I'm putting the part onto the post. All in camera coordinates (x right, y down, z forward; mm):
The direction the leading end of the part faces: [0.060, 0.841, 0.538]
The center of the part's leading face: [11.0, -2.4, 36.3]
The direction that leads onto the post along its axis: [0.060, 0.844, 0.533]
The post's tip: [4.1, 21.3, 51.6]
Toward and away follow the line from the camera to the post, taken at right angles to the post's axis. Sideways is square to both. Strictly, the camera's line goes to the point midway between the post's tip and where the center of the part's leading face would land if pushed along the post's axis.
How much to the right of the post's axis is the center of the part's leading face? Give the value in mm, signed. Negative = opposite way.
8.4

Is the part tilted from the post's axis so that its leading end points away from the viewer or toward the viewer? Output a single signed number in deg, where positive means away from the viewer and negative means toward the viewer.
0

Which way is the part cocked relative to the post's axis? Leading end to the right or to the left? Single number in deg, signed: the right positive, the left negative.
0
